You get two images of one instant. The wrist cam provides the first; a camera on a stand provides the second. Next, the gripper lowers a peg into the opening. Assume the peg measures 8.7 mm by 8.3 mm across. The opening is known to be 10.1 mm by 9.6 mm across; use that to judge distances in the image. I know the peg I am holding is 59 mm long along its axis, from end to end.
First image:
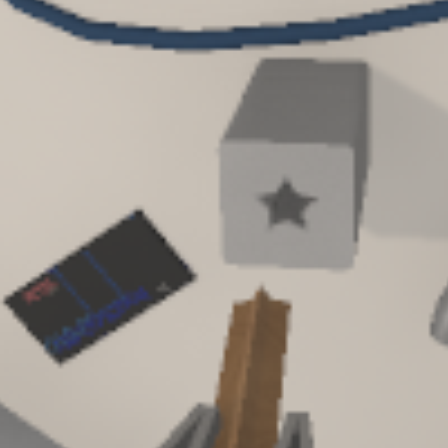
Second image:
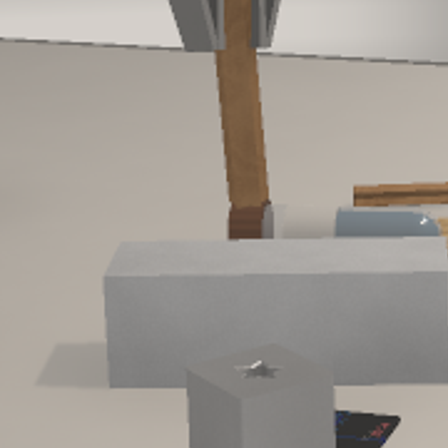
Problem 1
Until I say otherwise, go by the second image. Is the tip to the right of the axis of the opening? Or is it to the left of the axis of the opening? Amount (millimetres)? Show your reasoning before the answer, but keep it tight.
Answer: Tip at (249, 203), opening at (259, 370)
Gap along the axis ≈ 38.3 mm
Pushed straight in, it lands at (255, 371)
Its miss has a component of 4.0 px to the left
Scale that way ≈ 4.56 px/mm
Offset = 4.0 / 4.56 = 0.9 mm
So: 0.9 mm left

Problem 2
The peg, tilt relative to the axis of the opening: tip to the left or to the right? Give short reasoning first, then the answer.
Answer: Tip at (249, 203)
30 mm back along its center line: (236, 68)
If it were straight, that would be at (243, 66)
The difference has a component of 7.3 px to the left
At about 4.75 px/mm, that's 7.3 / 4.75 = 1.5 mm
Its tail end leans asin(1.5 / 30) = 3° that way, so its tip points to the right
So: right
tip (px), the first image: (263, 310)
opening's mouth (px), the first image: (286, 206)
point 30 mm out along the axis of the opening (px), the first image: (264, 284)
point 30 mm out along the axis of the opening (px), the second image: (254, 239)
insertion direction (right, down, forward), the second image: [0.02, 0.97, 0.23]
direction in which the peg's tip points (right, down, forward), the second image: [0.07, 0.96, 0.26]
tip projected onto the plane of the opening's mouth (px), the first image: (291, 207)
